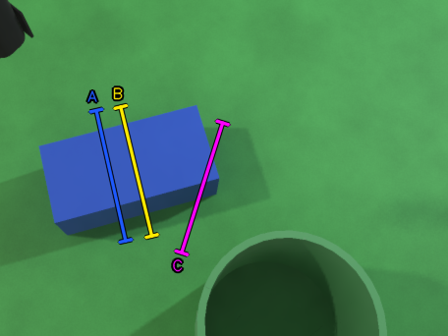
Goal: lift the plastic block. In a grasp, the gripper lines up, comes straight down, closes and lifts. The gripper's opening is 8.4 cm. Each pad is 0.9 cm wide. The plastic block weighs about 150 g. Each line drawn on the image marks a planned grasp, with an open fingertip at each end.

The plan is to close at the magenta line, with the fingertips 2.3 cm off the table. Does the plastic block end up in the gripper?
No
